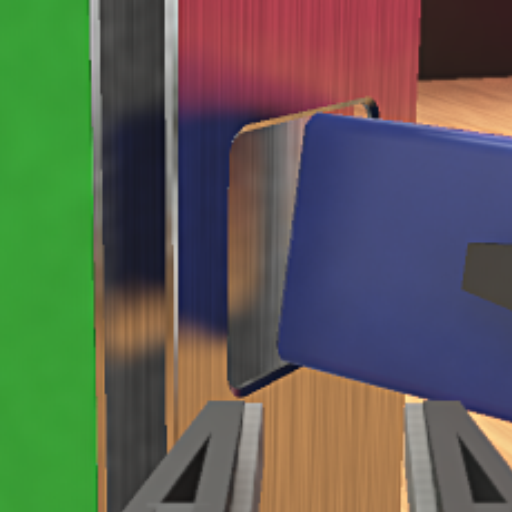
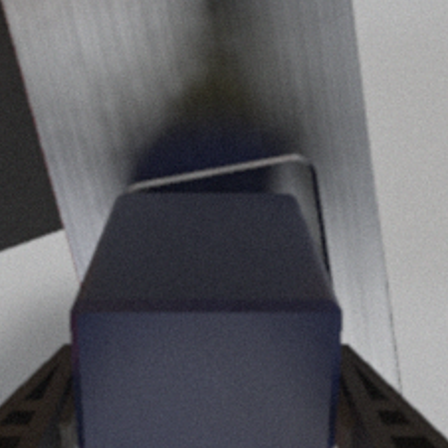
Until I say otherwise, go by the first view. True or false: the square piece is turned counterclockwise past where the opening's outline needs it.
False
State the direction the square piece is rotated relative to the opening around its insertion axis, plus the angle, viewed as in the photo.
clockwise, 11.1°
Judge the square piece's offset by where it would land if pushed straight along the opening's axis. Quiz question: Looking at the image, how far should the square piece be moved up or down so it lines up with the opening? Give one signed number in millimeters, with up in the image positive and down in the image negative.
-2.0 mm
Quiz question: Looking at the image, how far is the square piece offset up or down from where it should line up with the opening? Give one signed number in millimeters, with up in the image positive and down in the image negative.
+2.0 mm
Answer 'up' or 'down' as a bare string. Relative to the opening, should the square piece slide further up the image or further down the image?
down
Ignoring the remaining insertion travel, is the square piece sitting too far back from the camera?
Yes.
